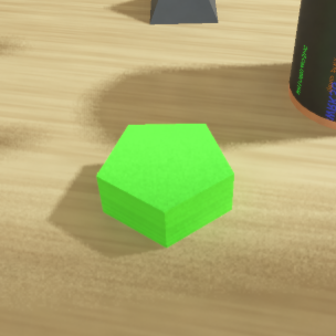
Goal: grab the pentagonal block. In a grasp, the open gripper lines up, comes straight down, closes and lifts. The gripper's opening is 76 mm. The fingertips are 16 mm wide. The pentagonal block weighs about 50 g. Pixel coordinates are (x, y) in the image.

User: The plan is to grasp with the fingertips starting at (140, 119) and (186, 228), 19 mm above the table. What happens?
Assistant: It's held firmly, and lifts cleanly.
